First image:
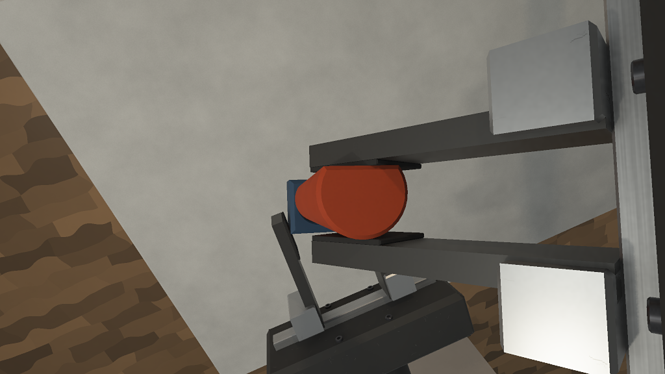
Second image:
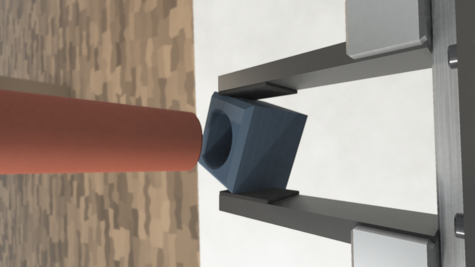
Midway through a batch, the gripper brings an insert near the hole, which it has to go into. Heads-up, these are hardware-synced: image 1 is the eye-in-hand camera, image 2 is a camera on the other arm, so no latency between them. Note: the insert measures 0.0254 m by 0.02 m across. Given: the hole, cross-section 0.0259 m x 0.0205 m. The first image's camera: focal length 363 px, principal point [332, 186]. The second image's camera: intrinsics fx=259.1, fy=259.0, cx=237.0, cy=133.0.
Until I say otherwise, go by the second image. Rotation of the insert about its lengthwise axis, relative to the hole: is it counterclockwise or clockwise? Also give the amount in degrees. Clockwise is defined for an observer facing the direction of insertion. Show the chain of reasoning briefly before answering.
Across its tip, its midline runs from [185, 165] to [195, 116]
Matched to the hole, that would run from [186, 165] to [195, 116]
So it's rolled about 0°
So: 0°
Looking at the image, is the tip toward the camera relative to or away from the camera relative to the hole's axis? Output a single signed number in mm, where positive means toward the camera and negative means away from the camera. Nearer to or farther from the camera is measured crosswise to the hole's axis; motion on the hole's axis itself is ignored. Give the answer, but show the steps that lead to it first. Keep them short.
Tip at [190, 141], hole at [214, 138]
Gap along the axis ≈ 10.5 mm
Pushed straight in, it lands at [211, 142]
Its miss has a component of 3.0 px away from the camera
Scale that way ≈ 1.13 px/mm
Offset = 3.0 / 1.13 = 2.7 mm
So: -2.7
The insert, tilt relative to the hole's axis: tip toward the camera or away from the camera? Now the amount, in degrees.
toward, 2°
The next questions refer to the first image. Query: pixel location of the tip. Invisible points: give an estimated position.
[317, 198]
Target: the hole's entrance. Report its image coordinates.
[319, 202]
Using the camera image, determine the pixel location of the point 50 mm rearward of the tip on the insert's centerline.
[329, 197]
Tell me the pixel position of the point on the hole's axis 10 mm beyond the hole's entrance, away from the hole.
[321, 202]
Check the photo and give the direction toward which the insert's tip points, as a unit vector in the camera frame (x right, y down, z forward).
[-0.15, 0.05, 0.99]
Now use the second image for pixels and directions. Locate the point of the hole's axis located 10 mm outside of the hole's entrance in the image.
[194, 137]
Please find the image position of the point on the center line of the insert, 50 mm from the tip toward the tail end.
[49, 134]
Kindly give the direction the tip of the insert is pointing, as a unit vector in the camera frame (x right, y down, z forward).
[0.82, 0.06, 0.56]
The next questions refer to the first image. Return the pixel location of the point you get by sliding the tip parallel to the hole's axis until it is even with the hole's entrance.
[314, 198]
